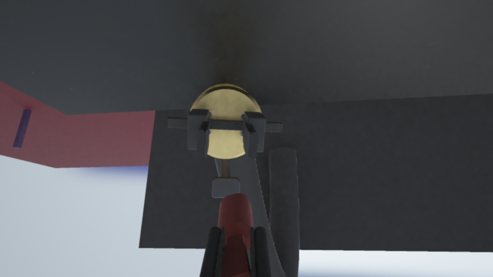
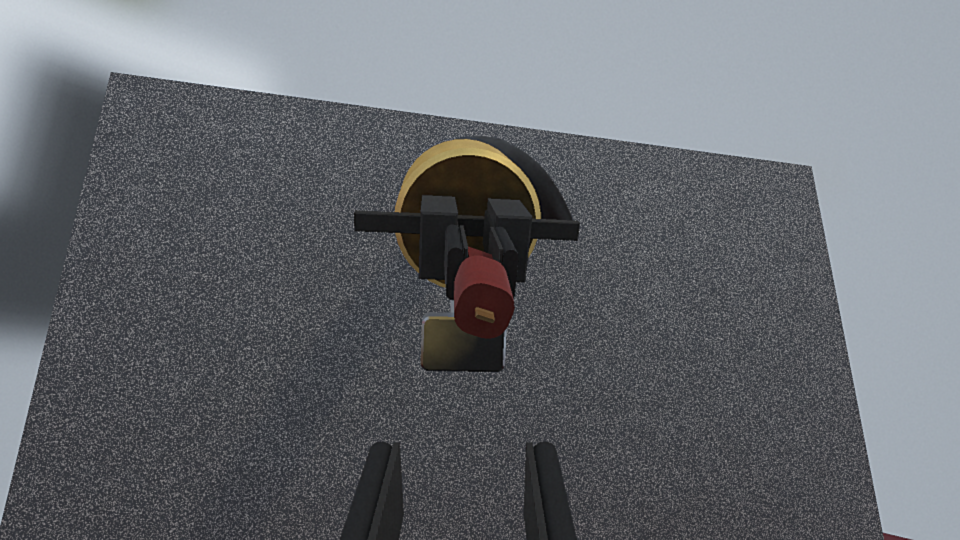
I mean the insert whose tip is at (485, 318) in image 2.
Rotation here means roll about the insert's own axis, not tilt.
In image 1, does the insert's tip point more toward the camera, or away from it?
away
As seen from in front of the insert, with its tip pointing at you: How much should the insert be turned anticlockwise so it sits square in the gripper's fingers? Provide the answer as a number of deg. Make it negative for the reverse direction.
16
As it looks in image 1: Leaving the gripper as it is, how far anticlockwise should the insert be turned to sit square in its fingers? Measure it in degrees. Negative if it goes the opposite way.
-16
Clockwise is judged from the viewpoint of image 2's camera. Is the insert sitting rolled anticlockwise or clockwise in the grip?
clockwise
